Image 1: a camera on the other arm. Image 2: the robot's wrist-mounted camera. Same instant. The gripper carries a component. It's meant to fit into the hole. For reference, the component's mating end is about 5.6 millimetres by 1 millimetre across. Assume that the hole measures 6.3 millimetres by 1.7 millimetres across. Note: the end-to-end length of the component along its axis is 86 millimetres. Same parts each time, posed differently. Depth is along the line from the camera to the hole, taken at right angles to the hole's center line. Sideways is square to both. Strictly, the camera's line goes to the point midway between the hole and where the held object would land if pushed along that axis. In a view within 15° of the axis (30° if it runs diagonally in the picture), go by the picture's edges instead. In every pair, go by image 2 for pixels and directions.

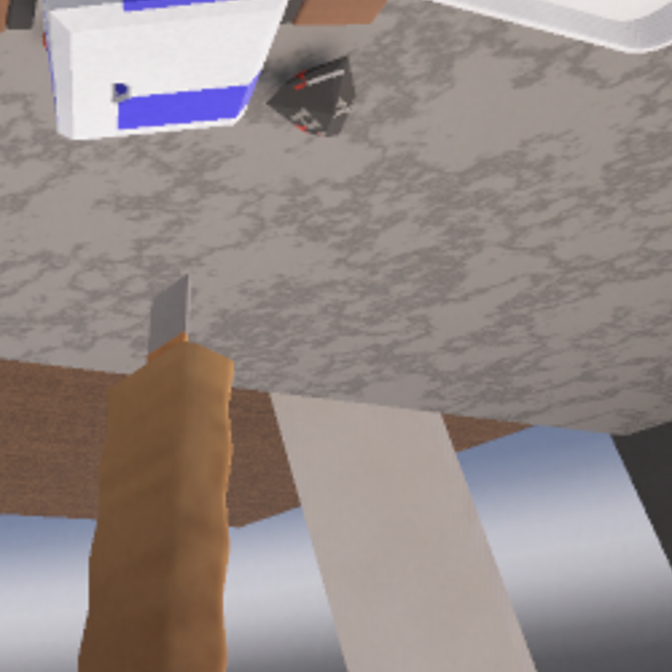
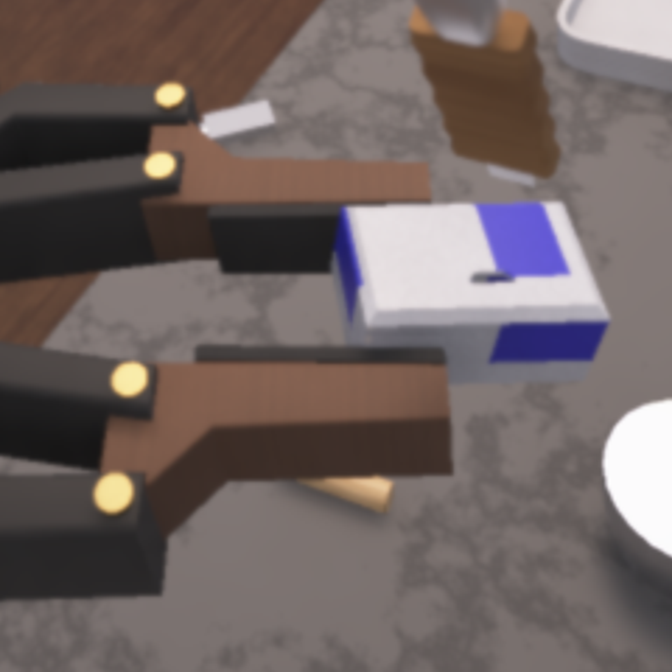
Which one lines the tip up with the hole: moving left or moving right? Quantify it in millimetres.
right, 1 mm
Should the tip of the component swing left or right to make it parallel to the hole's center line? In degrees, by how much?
left, 12 degrees
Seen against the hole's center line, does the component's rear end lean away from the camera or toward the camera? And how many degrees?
toward, 23 degrees
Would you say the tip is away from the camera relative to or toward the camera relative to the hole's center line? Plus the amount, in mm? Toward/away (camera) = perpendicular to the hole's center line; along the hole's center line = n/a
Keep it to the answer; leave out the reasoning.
away, 2 mm
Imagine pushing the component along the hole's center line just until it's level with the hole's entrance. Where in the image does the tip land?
(486, 265)

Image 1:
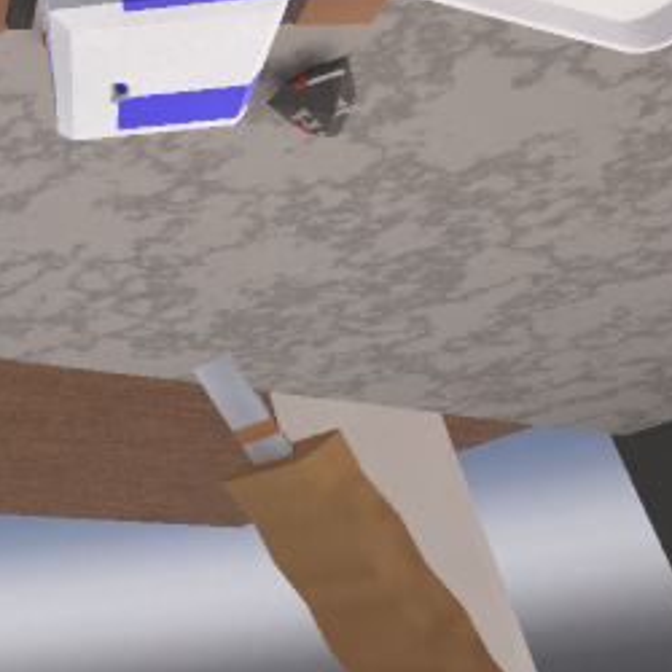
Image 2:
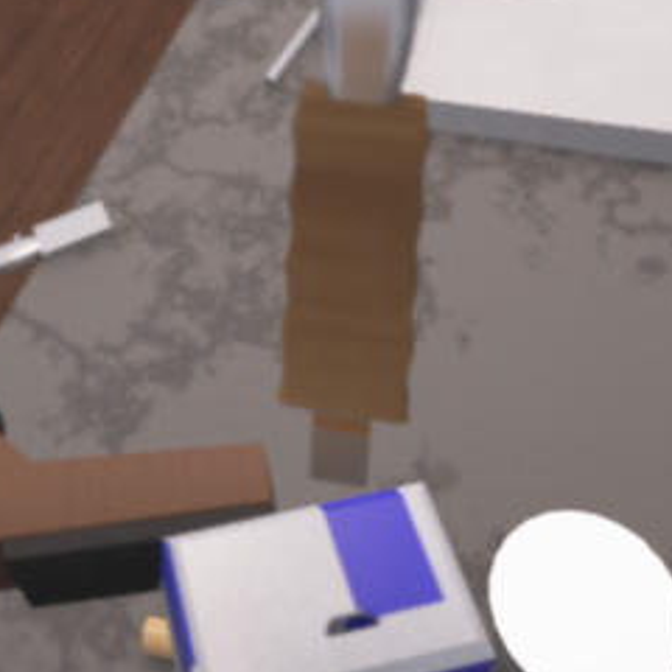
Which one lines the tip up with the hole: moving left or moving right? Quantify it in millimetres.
right, 5 mm
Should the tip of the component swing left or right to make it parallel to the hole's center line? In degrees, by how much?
left, 8 degrees
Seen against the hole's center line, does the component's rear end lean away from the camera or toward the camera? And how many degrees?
away, 26 degrees
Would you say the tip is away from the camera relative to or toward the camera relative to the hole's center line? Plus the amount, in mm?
away, 1 mm
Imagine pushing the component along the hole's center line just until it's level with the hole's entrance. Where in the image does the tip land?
(314, 592)

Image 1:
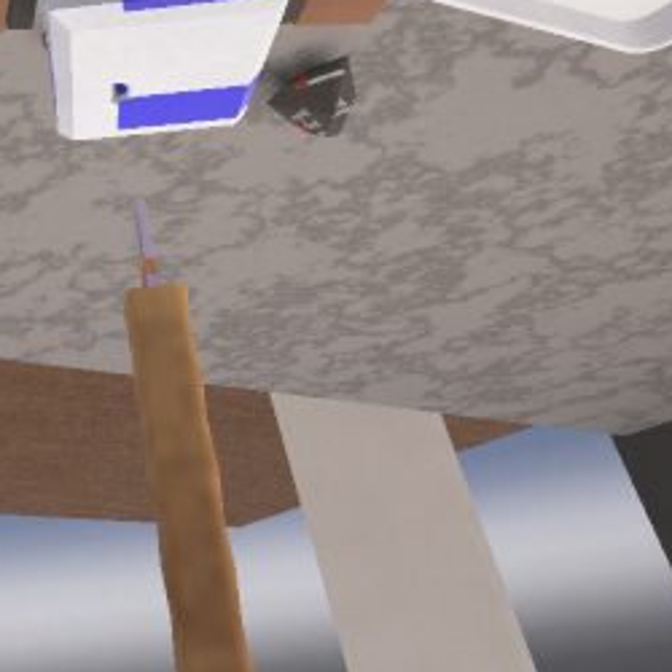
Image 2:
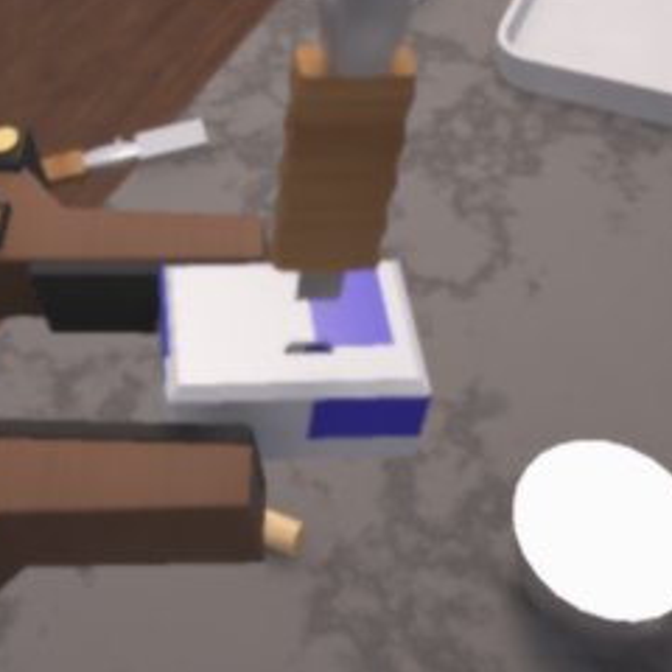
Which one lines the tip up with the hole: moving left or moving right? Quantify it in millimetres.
0 mm
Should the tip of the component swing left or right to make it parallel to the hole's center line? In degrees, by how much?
0 degrees
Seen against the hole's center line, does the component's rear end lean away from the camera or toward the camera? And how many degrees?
0 degrees
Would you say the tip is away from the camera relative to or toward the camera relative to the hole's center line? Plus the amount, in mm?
0 mm
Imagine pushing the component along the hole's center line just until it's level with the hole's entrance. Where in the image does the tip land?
(308, 347)

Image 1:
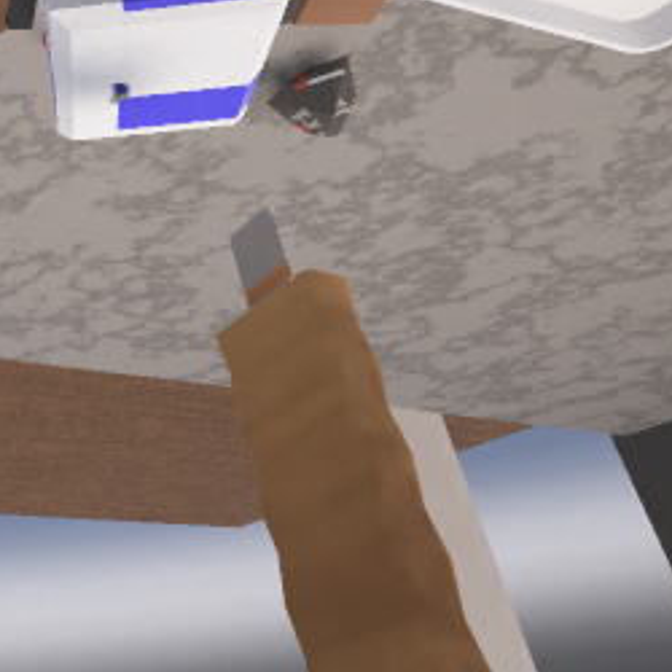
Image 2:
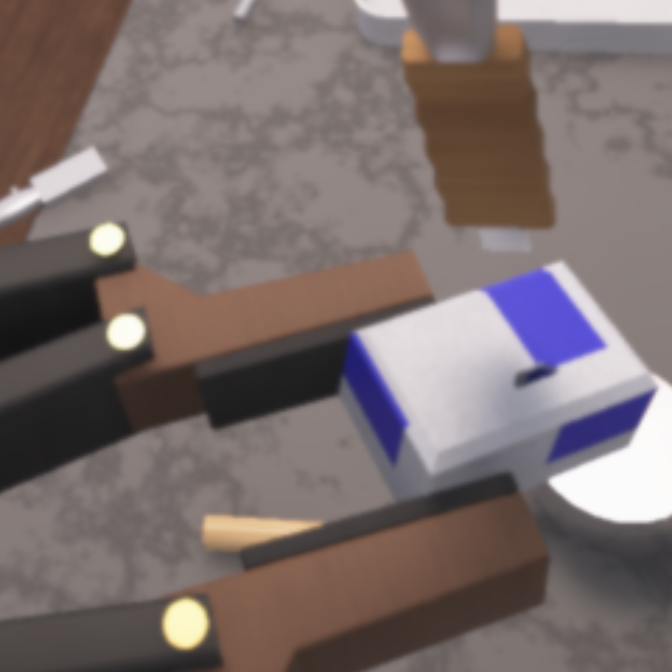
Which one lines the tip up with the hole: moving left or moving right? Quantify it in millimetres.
right, 7 mm
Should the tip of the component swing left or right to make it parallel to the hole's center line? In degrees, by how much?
left, 14 degrees
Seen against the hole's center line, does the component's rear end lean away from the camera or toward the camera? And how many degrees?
toward, 14 degrees
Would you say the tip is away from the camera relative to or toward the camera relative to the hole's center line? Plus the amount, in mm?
away, 6 mm
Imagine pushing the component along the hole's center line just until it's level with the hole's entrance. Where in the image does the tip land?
(487, 311)

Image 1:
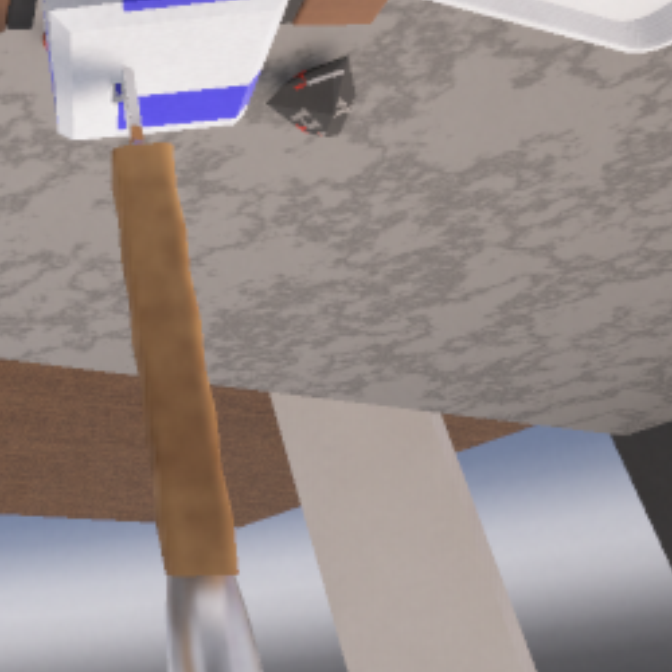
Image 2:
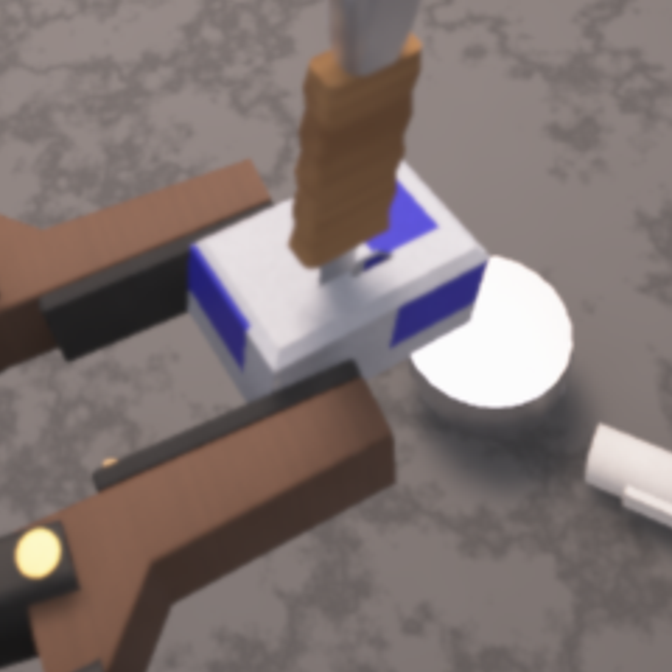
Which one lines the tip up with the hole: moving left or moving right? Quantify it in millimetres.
right, 4 mm
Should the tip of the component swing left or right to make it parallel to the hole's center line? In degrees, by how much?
0 degrees
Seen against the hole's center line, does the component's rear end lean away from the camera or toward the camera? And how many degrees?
toward, 2 degrees
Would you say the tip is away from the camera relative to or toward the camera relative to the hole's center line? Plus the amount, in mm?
toward, 3 mm
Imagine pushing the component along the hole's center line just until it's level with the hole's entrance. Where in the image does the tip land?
(333, 276)
